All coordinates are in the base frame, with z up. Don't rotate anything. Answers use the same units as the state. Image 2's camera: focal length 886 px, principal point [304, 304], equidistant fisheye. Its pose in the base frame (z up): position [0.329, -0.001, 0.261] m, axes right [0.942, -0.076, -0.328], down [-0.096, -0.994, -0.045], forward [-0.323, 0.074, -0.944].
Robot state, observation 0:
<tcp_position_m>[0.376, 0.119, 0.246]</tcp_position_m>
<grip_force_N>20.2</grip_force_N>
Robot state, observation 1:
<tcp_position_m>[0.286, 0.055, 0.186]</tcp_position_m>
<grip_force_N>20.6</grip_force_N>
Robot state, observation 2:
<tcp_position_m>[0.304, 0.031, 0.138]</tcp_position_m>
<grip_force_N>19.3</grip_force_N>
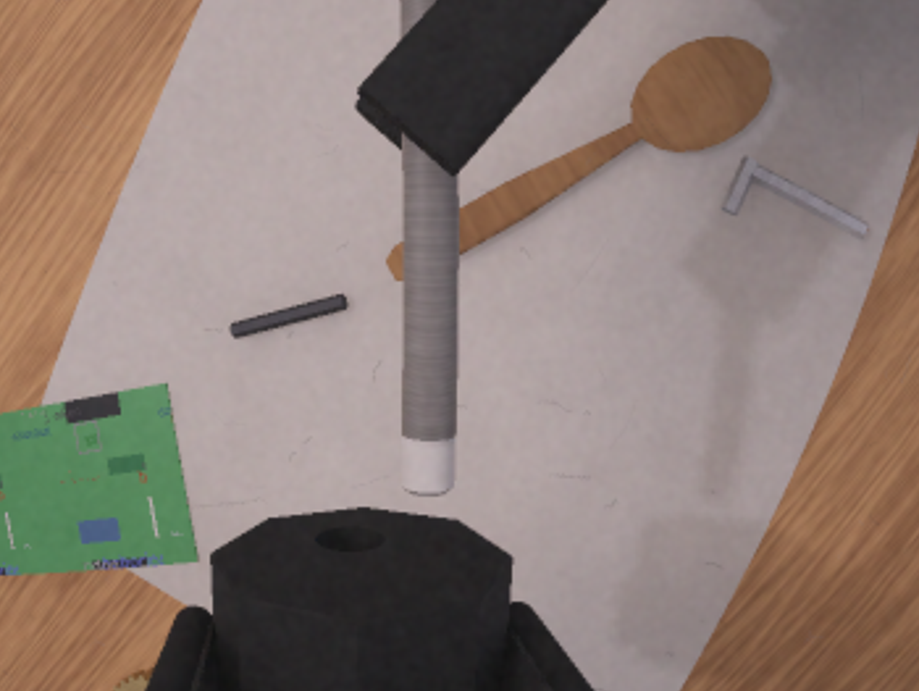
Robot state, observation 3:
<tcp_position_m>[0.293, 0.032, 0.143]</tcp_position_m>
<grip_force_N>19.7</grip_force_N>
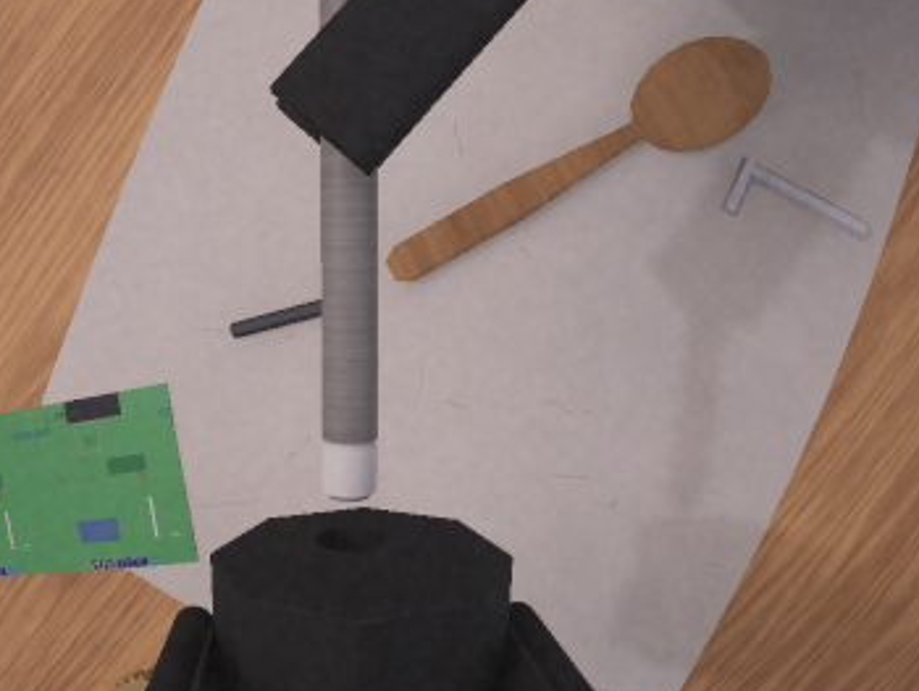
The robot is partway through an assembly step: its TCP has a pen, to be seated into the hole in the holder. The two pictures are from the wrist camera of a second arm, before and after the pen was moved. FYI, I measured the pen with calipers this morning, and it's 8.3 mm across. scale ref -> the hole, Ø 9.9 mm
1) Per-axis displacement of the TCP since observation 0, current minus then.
[-0.083, -0.087, -0.103]
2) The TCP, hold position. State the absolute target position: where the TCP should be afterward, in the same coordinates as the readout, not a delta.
[0.293, 0.032, 0.143]
